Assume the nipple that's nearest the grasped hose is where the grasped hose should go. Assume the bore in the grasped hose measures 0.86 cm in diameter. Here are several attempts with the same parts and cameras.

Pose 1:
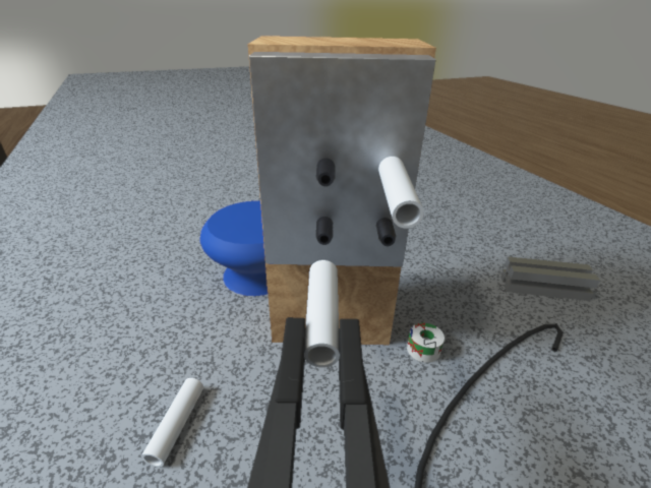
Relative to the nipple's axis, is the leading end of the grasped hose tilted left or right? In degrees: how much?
0°
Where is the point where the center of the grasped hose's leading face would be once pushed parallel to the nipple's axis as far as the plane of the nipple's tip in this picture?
(324, 239)

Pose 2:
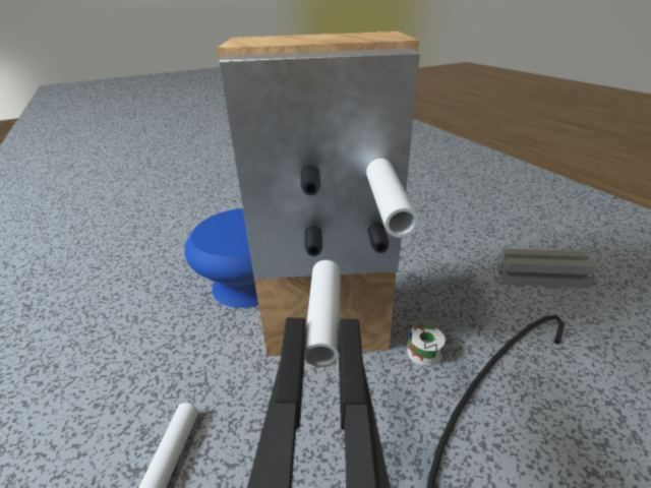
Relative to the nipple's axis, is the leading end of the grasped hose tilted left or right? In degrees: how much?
right, 5°
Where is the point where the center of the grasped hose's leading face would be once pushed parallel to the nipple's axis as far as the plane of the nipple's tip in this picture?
(325, 252)

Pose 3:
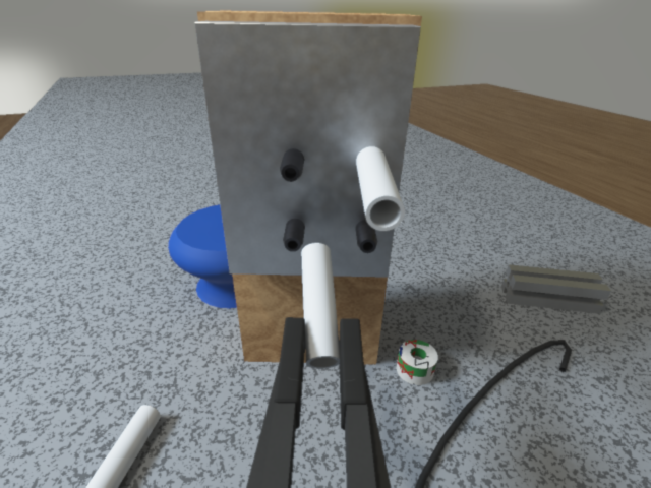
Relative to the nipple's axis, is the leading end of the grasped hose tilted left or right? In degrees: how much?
left, 7°
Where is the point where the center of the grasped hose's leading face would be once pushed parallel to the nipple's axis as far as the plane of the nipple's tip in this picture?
(316, 248)

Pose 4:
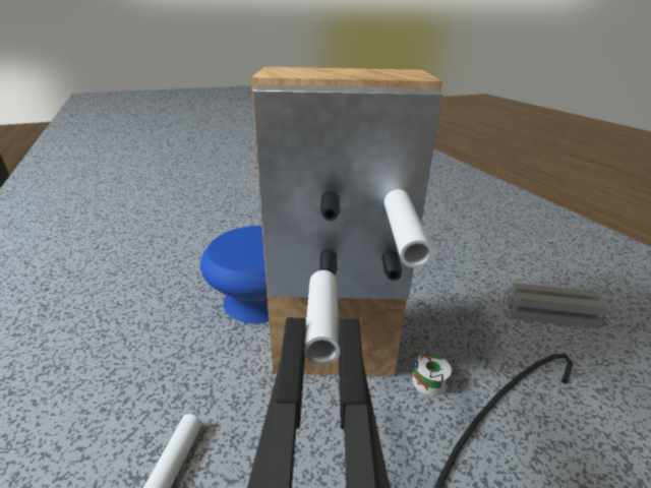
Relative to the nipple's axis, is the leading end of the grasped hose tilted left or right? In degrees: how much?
0°
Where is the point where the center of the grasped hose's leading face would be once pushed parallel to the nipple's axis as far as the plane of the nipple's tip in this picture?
(323, 265)

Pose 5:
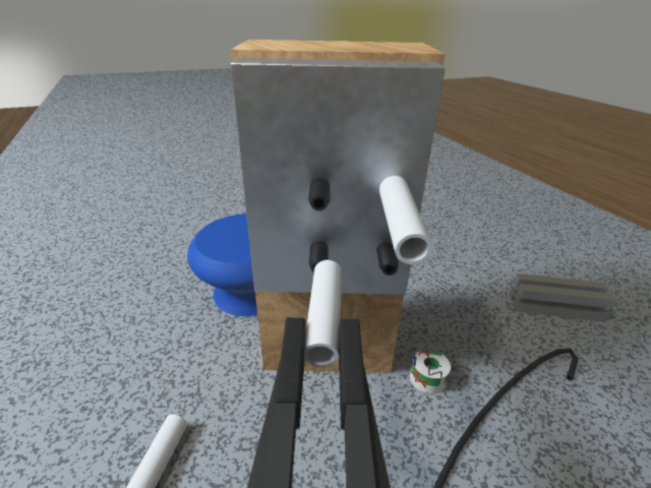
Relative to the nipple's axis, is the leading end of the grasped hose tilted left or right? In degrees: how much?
right, 3°
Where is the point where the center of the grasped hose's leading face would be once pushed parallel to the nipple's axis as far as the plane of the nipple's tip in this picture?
(328, 268)

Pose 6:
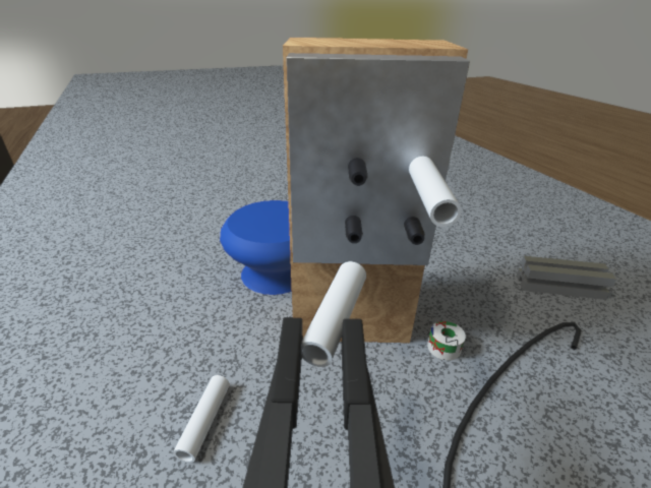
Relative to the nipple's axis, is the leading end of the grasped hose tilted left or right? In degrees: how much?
right, 18°
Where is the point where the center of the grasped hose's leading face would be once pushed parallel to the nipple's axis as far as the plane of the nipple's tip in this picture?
(349, 235)
